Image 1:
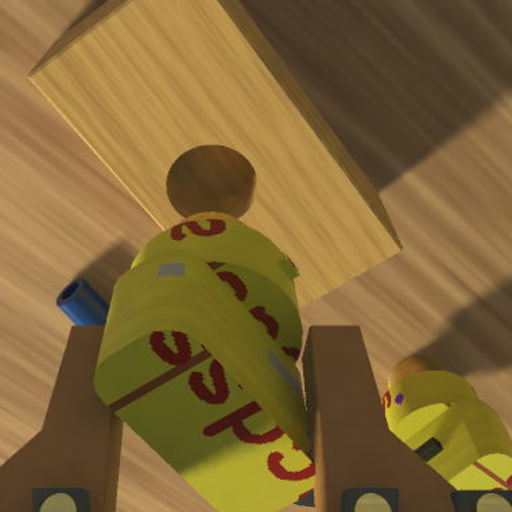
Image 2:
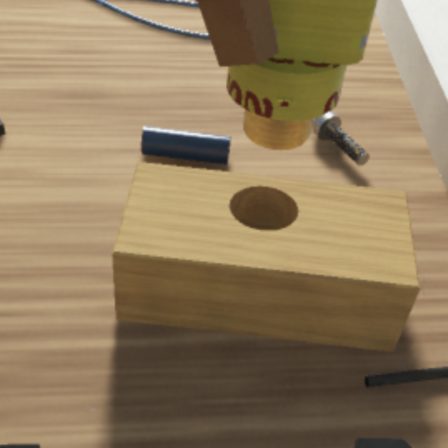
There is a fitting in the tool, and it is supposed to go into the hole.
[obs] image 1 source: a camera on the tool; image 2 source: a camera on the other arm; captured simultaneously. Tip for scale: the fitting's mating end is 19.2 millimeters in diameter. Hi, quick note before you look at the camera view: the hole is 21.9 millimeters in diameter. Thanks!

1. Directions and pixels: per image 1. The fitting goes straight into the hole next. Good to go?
Yes. It's lined up and straight, so push it straight in.
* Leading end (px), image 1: (211, 251)
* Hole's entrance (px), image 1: (211, 186)
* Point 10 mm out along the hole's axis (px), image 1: (211, 207)
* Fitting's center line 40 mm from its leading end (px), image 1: (209, 407)
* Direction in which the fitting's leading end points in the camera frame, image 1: [0.00, -0.39, 0.92]
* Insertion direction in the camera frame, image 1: [0.00, -0.39, 0.92]
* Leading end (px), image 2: (276, 131)
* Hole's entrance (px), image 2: (263, 207)
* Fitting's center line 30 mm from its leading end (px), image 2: (293, 25)
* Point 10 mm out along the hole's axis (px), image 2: (268, 181)
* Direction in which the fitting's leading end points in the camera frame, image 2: [-0.06, 0.63, 0.77]
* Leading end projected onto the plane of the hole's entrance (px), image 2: (263, 207)
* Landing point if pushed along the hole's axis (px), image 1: (211, 186)
